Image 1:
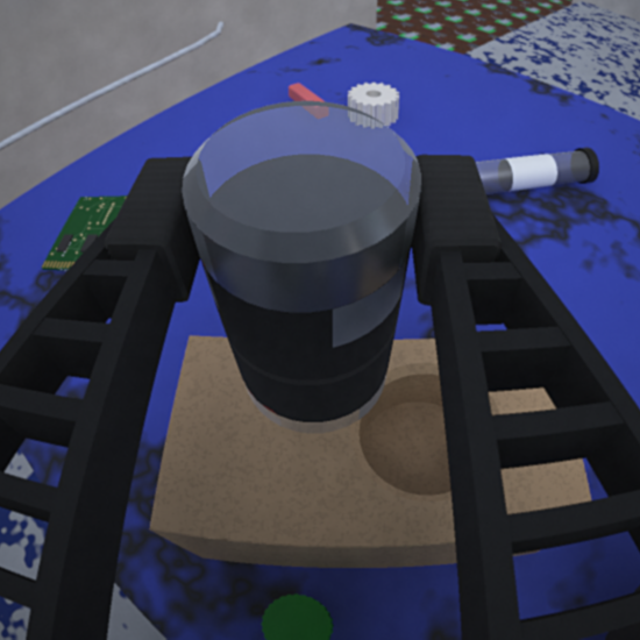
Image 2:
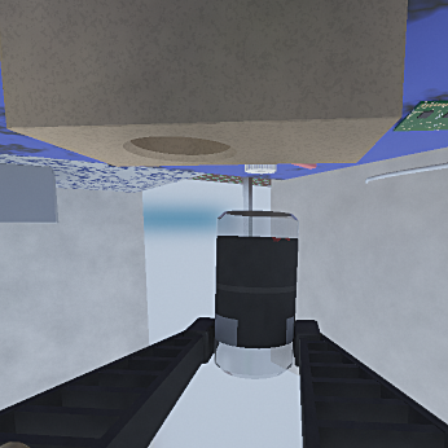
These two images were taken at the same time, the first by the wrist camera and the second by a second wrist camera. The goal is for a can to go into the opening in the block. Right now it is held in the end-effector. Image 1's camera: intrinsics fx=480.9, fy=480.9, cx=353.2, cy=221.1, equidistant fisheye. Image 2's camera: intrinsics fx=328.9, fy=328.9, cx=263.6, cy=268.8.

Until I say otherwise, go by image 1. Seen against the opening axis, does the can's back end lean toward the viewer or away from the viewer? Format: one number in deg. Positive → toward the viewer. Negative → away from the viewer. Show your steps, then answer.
If it were straight, the can would be seen about 30° from end-on
It's seen about 27° from end-on
Its back end leans 30 - 27 = 3° toward the viewer, so its leading end points away from the viewer
Answer: 3
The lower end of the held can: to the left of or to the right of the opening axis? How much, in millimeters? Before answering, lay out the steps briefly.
Leading end at (315, 371), opening at (428, 428)
Gap along the axis ≈ 19.7 mm
Pushed straight in, it lands at (320, 413)
Its miss has a component of 108.7 px to the left
Scale that way ≈ 4.47 px/mm
Offset = 108.7 / 4.47 = 24.3 mm
Answer: Left, 24.3 mm
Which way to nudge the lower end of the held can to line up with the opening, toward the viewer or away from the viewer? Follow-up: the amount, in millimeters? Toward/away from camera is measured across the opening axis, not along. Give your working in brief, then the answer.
Image 1: leading end at (315, 371), opening at (428, 428)
Image 2: leading end at (258, 214), opening at (182, 151)
Let g be the gap along the axis, d the offset away from image 1's camera, and s the offset to the right in image 1
s ≈ -24.3 mm
In image 1 it looks 3.5 mm out along the axis: 0.41 g + 0.88 d + 0.25 s = 3.5
In image 2 it looks 18.5 mm out along the axis: 0.98 g + 0.2 d + 0.05 s = 18.5
Solving: g = 19.8 mm, d = 1.7 mm
Answer: Toward, 1.7 mm
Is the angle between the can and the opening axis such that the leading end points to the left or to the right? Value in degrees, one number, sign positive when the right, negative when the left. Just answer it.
-2
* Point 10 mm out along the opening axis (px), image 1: (434, 409)
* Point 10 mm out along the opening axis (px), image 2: (183, 183)
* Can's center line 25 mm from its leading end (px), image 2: (256, 288)
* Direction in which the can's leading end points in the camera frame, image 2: [0.03, -1.00, -0.08]
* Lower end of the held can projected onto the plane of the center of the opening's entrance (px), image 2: (258, 152)
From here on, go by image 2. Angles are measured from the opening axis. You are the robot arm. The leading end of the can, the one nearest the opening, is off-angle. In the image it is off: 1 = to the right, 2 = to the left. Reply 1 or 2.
1
